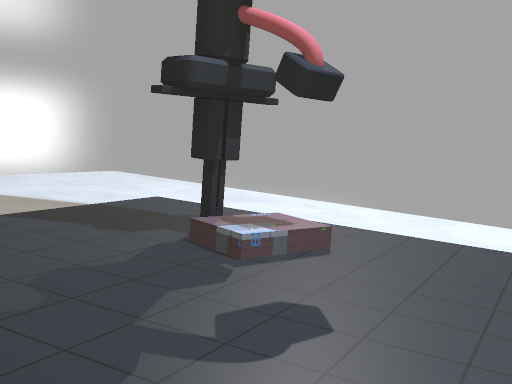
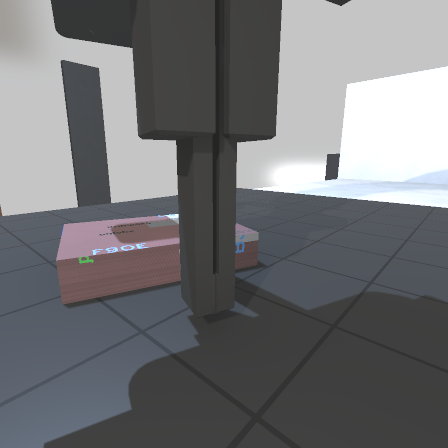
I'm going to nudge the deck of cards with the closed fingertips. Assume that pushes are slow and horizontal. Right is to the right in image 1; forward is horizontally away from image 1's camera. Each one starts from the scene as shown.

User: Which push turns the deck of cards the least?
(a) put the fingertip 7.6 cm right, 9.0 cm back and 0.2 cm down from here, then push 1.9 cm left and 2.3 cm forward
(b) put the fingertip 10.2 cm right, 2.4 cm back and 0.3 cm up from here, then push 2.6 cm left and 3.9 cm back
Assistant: (a)

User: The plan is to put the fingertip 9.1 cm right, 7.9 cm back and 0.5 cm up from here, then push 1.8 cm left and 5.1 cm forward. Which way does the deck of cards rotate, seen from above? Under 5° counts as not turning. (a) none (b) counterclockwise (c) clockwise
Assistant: b

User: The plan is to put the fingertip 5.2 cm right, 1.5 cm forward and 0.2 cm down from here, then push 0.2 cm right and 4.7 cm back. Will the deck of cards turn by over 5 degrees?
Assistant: Yes
